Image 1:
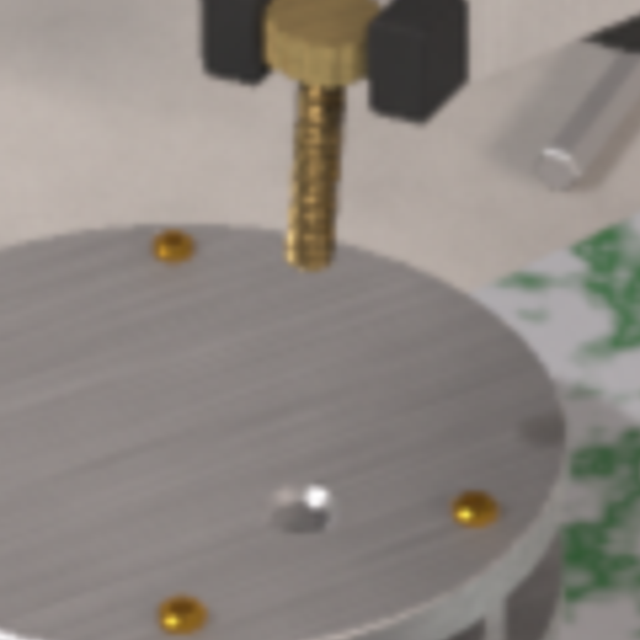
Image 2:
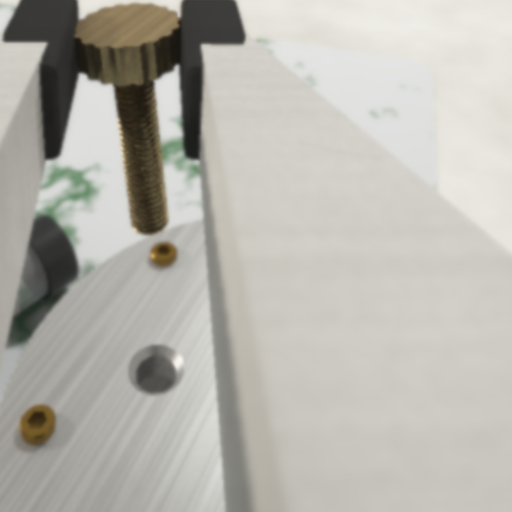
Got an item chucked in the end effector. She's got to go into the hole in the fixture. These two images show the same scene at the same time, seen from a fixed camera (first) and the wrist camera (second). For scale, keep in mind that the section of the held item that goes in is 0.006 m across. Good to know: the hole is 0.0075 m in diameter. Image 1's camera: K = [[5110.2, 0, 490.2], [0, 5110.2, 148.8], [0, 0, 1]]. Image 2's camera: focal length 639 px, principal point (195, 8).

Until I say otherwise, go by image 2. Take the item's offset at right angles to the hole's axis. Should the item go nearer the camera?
No
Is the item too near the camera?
Yes
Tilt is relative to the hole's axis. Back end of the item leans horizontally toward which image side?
Left
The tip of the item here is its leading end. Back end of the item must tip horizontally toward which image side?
Right
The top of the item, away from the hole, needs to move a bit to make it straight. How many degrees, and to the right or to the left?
4° to the right
